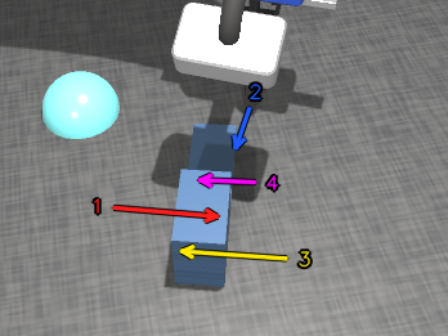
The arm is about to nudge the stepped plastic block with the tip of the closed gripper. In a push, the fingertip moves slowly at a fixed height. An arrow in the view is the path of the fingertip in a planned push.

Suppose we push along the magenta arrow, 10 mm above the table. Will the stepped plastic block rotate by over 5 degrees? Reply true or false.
true
